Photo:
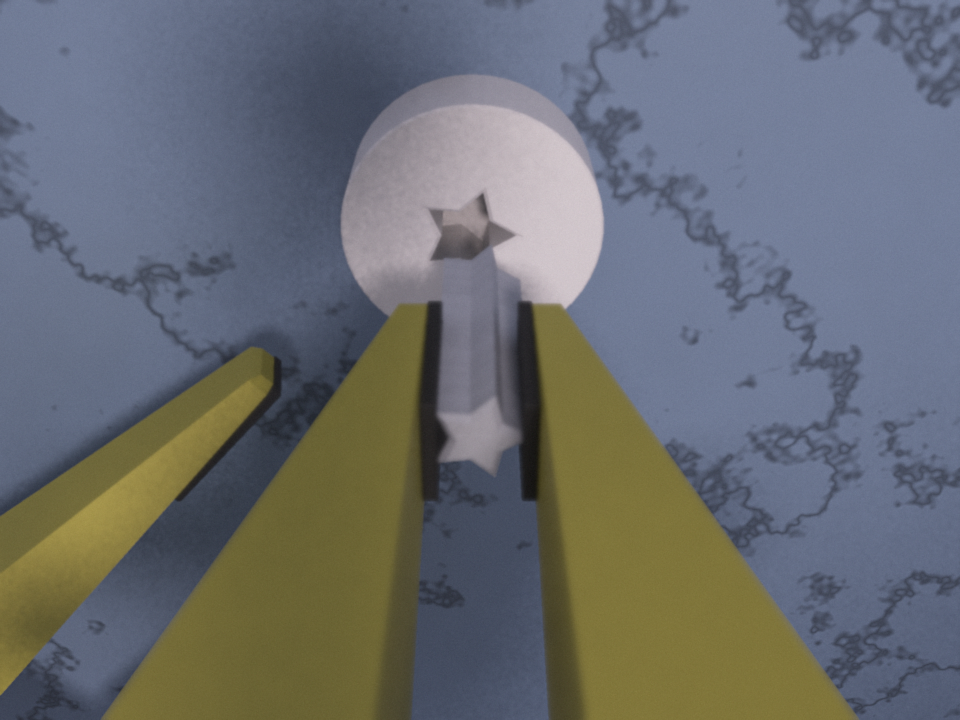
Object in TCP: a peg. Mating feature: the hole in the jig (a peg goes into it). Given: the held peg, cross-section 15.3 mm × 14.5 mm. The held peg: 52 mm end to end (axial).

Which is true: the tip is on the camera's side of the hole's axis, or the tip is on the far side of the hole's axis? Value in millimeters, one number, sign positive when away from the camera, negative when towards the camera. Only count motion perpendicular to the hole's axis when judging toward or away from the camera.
+1
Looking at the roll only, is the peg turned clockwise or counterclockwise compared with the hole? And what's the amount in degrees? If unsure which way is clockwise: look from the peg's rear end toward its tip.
0°
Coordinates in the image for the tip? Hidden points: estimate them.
(478, 277)
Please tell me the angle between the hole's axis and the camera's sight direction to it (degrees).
26°
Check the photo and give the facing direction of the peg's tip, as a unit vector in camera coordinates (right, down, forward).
[0.00, -0.54, 0.84]
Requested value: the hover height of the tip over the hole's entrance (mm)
17 mm
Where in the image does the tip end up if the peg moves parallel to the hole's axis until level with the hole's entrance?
(478, 239)
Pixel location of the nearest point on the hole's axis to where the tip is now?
(467, 274)
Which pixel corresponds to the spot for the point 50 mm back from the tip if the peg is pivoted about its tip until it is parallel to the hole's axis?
(478, 432)
